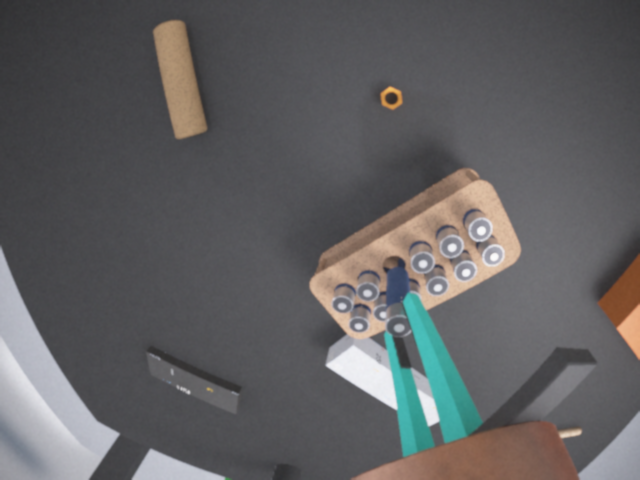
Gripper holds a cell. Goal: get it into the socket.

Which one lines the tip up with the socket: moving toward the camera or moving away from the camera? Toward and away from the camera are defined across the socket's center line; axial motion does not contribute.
toward

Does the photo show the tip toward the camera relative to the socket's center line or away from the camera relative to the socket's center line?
away

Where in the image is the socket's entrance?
x=394, y=266

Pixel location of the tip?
x=397, y=276

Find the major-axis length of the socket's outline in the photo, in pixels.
24 px

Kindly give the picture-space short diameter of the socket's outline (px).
21 px

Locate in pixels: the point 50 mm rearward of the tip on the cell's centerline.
x=399, y=326

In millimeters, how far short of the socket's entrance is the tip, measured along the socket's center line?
5.3 mm

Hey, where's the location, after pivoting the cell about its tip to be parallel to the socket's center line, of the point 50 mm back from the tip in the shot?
x=399, y=326

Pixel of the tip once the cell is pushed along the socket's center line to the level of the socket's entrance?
x=397, y=272
